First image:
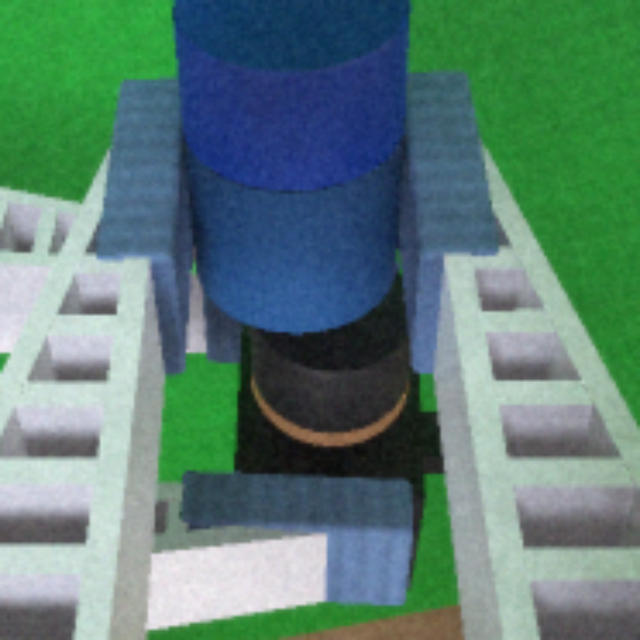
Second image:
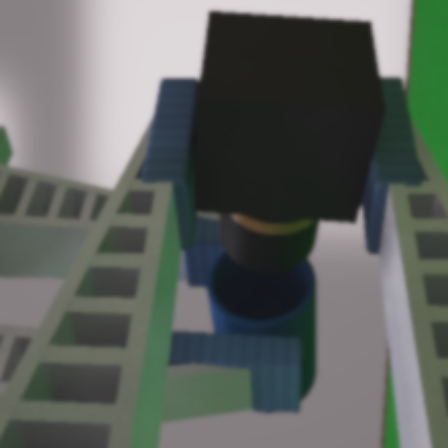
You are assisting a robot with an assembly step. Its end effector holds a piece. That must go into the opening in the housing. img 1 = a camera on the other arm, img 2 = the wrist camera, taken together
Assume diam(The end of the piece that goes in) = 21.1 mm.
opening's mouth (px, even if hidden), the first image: [295, 259]
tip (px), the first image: [332, 304]
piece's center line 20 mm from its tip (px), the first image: [328, 390]
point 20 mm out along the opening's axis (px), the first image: [297, 369]
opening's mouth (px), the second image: [260, 279]
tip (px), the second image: [266, 235]
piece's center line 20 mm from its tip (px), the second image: [275, 171]
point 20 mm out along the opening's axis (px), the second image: [255, 218]
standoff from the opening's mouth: 9.4 mm
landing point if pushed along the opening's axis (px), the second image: [268, 263]
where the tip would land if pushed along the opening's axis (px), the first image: [332, 250]
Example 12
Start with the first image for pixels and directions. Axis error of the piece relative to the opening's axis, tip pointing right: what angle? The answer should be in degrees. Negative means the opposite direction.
1
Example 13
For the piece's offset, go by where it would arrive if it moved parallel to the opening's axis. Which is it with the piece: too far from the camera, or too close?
Too far from the camera, 1.6 mm.
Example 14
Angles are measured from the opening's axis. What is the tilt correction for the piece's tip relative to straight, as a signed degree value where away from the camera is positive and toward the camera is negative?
+8°
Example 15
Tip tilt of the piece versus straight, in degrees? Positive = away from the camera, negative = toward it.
-8°
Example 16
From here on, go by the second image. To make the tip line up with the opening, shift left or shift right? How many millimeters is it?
2.0 mm left
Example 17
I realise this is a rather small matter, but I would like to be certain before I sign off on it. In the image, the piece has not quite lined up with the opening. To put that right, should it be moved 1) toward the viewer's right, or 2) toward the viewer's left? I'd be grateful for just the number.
2
